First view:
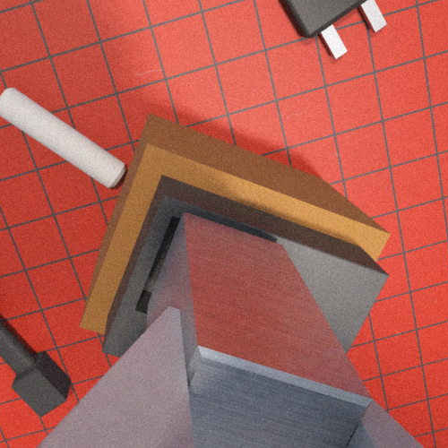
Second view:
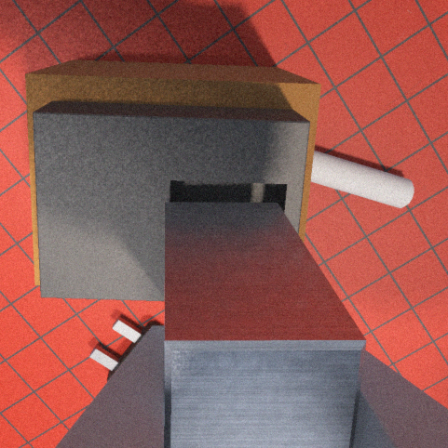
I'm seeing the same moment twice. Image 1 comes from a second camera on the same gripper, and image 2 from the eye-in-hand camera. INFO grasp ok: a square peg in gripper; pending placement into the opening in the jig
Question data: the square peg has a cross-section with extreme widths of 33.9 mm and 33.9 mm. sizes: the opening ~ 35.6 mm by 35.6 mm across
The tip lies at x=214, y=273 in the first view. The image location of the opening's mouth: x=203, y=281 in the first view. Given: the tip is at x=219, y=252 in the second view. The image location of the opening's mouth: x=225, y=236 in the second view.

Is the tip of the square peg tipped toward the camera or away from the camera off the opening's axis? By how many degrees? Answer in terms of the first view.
Away, 1 degree
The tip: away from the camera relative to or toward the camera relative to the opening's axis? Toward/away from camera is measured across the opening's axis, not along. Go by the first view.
Toward
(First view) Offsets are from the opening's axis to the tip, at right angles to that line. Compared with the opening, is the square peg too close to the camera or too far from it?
Too close
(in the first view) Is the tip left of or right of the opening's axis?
Right
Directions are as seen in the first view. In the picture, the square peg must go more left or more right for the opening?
More left
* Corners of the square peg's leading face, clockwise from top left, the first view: x=185, y=214, x=277, y=245, x=240, y=328, x=152, y=300
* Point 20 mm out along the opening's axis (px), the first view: x=209, y=310
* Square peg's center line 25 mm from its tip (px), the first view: x=221, y=310
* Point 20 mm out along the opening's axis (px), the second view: x=231, y=262
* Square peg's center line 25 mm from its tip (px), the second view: x=227, y=288
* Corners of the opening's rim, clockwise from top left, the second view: x=170, y=180, x=287, y=184, x=277, y=289, x=167, y=286
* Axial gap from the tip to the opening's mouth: 2.1 mm
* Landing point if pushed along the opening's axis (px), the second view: x=218, y=250
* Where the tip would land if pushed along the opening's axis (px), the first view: x=213, y=270
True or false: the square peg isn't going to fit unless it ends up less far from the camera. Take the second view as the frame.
True
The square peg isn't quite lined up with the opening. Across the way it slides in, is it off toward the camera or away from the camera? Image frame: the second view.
away
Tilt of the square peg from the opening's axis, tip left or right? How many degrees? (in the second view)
Left, 1 degree
